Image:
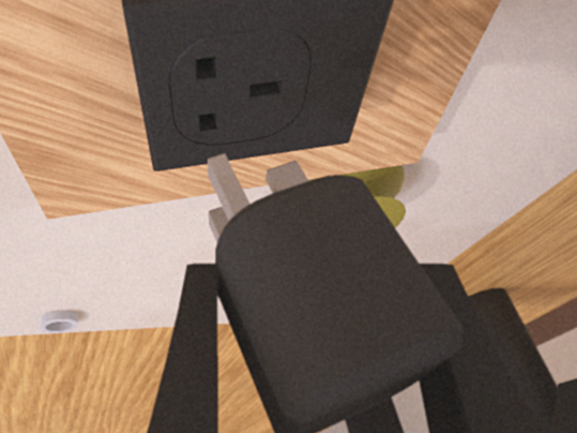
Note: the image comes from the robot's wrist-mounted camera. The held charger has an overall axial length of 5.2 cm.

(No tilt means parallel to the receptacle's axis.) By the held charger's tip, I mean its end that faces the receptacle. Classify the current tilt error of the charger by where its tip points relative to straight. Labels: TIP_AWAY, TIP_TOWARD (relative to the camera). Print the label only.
TIP_TOWARD

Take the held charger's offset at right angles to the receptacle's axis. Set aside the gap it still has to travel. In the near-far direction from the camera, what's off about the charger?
It's too near the camera.

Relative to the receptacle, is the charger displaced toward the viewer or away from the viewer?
Toward the viewer

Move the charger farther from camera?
Yes

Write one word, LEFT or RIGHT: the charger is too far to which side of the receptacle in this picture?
LEFT

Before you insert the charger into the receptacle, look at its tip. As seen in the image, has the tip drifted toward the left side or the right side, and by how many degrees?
The left side, 11 degrees
